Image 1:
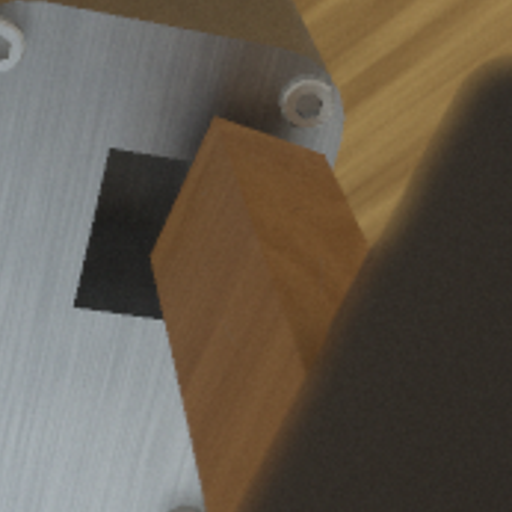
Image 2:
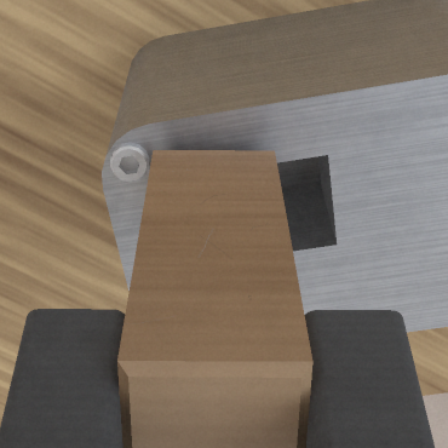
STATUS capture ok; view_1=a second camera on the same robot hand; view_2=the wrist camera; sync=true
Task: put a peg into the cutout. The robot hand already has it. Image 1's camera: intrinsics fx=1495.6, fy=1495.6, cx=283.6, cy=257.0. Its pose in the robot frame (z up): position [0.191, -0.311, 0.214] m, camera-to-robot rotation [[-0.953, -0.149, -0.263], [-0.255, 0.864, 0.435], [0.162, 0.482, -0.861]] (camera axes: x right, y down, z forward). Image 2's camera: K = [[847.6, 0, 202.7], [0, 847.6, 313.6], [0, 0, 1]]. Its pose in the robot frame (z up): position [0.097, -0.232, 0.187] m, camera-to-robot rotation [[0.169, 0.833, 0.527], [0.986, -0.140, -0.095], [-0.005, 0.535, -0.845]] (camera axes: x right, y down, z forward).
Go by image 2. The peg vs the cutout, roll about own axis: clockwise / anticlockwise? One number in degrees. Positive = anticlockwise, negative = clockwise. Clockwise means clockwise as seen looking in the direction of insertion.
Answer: -10

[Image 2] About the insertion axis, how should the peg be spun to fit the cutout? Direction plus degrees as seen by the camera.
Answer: CCW 10°

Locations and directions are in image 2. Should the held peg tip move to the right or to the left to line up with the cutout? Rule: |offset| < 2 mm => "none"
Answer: Right

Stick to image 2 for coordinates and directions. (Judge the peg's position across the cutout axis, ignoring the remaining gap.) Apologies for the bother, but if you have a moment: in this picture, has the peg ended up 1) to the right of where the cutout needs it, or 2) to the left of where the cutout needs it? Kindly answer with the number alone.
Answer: 2

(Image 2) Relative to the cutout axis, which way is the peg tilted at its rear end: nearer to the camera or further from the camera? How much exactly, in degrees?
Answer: Nearer, 1°

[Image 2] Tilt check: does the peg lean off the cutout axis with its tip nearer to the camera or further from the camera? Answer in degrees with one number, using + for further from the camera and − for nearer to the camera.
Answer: 1

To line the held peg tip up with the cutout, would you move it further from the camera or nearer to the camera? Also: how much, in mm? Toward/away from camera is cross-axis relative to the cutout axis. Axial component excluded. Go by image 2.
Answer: Further, 6.2 mm

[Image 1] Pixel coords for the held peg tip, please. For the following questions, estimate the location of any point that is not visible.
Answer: (235, 201)

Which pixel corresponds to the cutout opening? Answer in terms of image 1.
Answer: (159, 240)

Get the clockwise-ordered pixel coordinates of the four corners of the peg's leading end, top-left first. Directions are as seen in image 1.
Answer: (217, 123), (310, 155), (251, 274), (161, 247)

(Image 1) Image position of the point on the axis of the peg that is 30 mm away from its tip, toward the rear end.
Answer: (283, 340)

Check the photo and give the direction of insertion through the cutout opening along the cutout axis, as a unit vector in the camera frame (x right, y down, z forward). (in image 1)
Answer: [-0.16, -0.48, 0.86]

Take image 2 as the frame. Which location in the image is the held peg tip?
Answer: (213, 189)

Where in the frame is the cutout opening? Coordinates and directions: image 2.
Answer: (268, 211)

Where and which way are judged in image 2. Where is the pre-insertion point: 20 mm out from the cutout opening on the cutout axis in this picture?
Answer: (276, 270)

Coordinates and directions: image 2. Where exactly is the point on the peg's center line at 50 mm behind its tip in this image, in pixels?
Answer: (214, 368)

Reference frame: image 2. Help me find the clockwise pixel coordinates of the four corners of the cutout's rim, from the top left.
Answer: (196, 175), (328, 154), (337, 244), (212, 263)

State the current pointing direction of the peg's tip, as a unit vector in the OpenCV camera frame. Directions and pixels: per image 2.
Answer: [0.01, -0.52, 0.86]

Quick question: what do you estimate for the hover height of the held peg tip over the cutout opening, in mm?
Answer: 3.3 mm

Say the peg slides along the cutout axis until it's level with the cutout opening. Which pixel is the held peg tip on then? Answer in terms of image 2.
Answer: (213, 180)

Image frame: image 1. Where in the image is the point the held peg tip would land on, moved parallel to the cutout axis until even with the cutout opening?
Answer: (231, 188)

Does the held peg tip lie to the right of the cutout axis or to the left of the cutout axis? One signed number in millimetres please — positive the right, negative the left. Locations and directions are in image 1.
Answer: 9.6

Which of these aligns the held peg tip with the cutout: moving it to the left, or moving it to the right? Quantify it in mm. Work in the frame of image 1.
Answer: Left, 9.6 mm
